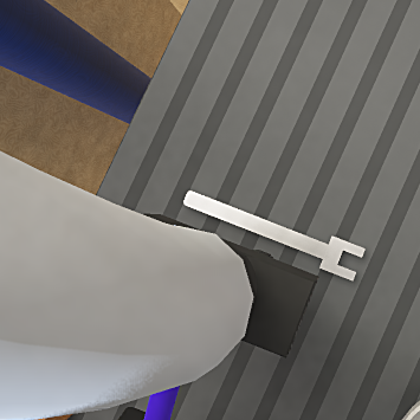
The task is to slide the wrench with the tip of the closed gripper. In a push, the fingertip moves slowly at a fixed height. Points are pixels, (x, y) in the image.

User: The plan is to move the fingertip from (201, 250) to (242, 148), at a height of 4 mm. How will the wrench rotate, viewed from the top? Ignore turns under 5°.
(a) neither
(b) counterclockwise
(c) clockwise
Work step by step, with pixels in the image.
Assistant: In the image, it goes mostly up.
The center of mass is at (280, 233).
The push's line passes left of the center of mass.
Pushing up, left of the center of mass, turns it clockwise.
Answer: c
